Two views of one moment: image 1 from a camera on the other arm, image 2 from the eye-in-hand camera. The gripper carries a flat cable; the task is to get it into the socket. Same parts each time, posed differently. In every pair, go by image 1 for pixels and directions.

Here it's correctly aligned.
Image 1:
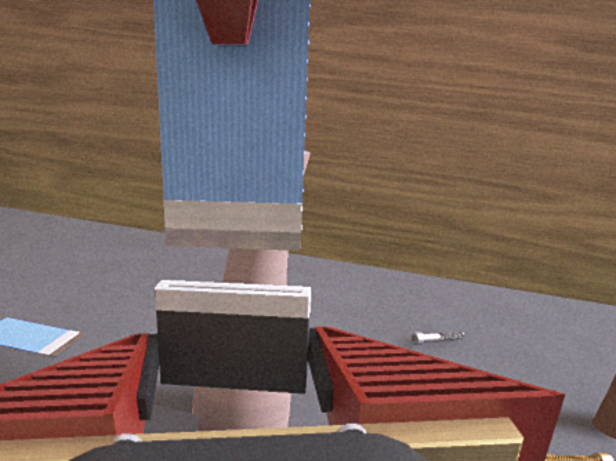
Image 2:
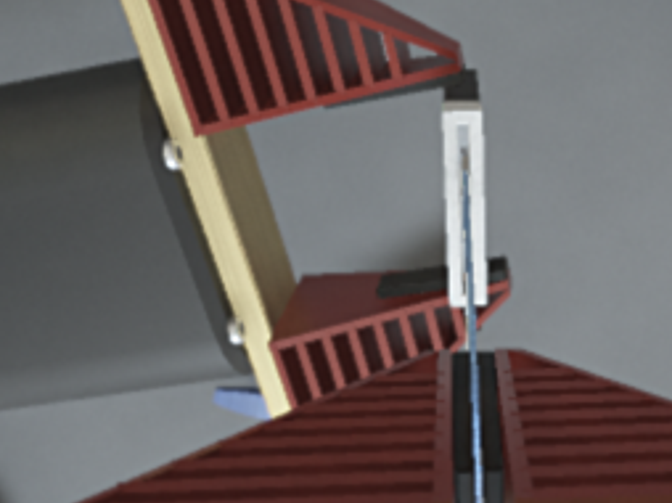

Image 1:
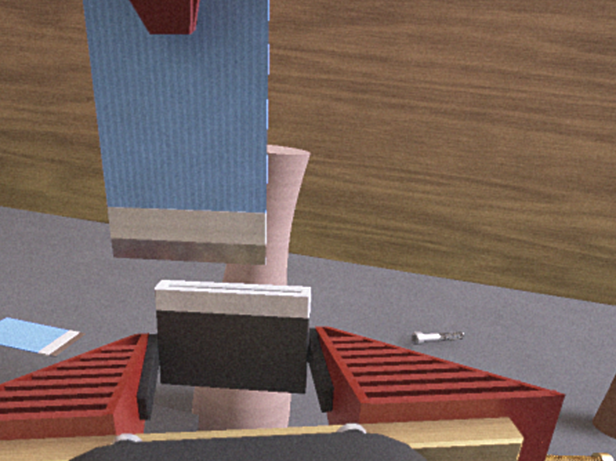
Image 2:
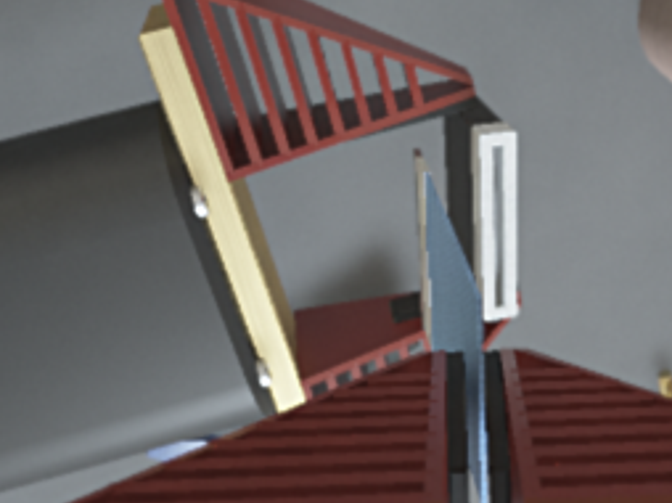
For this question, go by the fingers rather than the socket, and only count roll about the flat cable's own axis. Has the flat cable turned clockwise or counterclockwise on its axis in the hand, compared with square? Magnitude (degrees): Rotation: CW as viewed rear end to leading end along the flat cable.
0°
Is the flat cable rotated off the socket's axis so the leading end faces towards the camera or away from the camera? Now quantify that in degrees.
6° away
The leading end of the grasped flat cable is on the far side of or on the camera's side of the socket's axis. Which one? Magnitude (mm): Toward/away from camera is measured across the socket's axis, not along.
14.9 mm to the camera's side
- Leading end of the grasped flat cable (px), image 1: (188, 260)

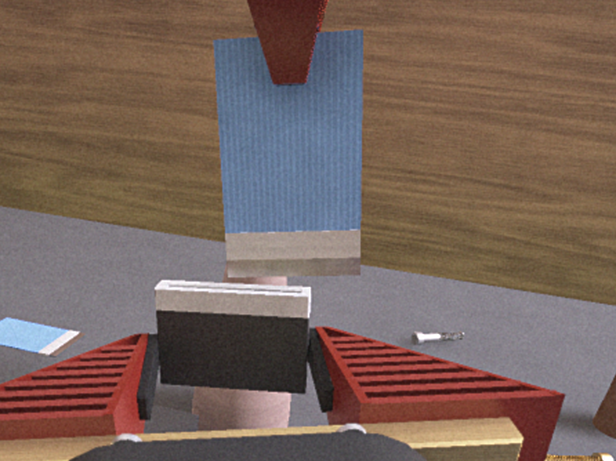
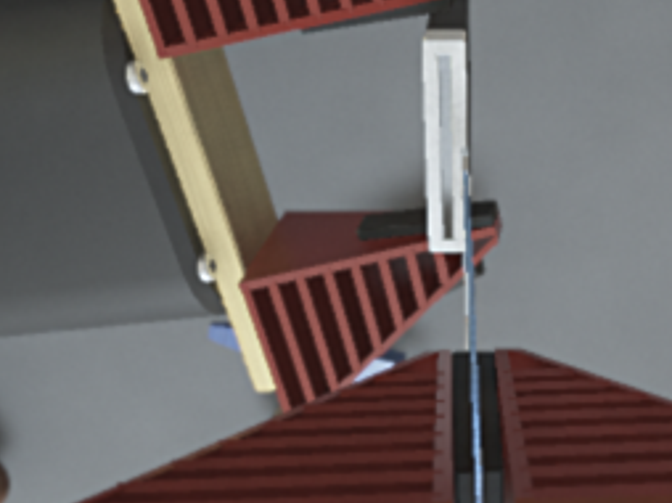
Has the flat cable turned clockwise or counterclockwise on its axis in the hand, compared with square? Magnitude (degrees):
0°
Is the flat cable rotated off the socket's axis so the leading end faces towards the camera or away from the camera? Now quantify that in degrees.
3° towards
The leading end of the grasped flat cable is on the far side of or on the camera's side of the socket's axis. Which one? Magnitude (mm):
1.6 mm to the far side
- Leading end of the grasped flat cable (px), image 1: (293, 275)

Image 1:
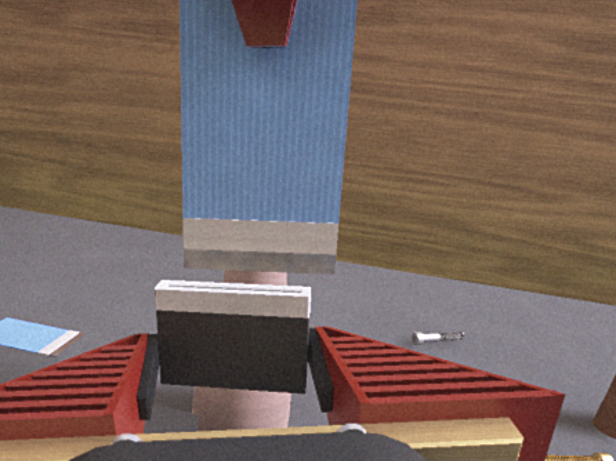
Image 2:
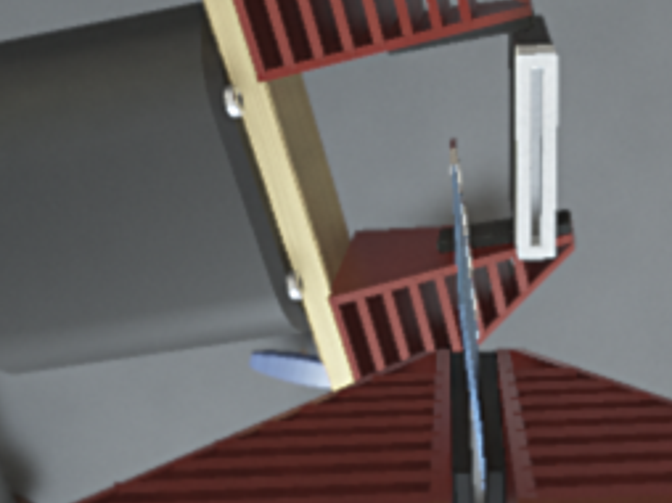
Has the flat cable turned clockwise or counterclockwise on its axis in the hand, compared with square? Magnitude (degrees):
5° counterclockwise
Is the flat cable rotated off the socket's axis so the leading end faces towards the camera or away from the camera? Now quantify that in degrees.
0°
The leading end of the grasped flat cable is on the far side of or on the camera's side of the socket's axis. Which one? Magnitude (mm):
13.0 mm to the camera's side
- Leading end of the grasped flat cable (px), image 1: (258, 270)
